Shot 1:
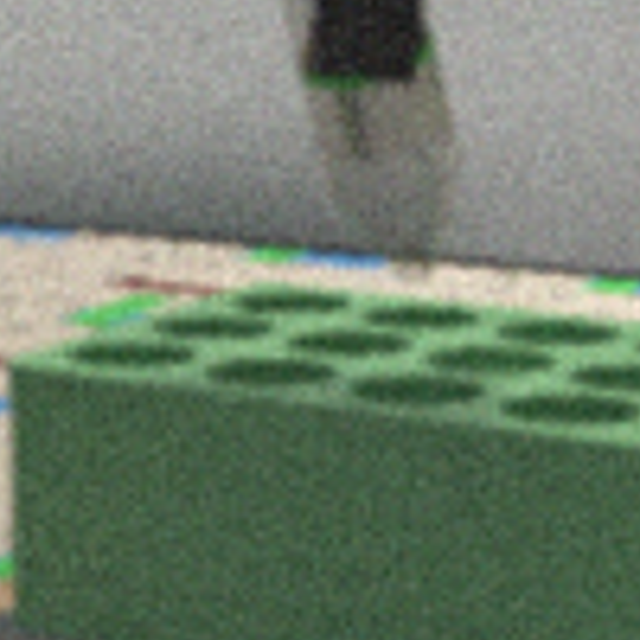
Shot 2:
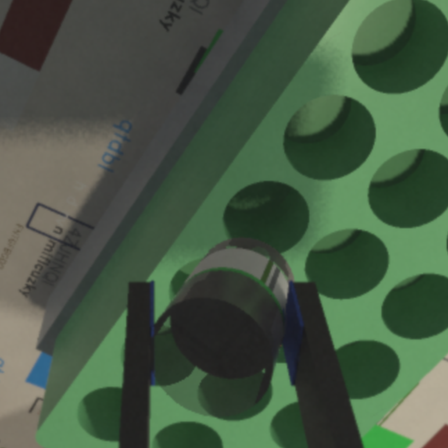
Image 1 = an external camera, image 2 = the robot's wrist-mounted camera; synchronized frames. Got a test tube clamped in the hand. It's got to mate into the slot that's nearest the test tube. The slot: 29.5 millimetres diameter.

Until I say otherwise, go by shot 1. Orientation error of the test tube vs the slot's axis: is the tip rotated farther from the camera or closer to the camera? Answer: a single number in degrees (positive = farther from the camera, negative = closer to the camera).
18

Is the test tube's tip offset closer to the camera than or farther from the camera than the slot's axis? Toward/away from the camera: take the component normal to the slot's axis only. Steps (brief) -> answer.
Shot 1: tip at (416, 277), slot at (416, 390)
Shot 2: tip at (258, 257), slot at (266, 219)
Let g be the gap along the axis, d the offset away from shot 1's camera, and s the offset to the right in shot 1
s ≈ -0.3 mm
In shot 1 it looks 22.8 mm out along the axis: 0.98 g + 0.22 d = 22.8
In shot 2 it looks -5.3 mm across the axis (right is positive): 0.93 d - 0.38 s = -5.3
Solving: g = 24.6 mm, d = -5.8 mm
=> Closer
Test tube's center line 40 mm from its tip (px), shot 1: (376, 100)
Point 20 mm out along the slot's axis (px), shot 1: (418, 294)
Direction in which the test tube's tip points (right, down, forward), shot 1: [0.21, 0.82, 0.53]
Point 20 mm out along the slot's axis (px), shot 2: (275, 251)
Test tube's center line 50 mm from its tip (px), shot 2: (226, 323)
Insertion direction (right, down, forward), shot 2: [0.00, -0.45, 0.90]
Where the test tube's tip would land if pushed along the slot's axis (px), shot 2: (249, 217)
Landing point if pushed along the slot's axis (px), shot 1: (415, 396)
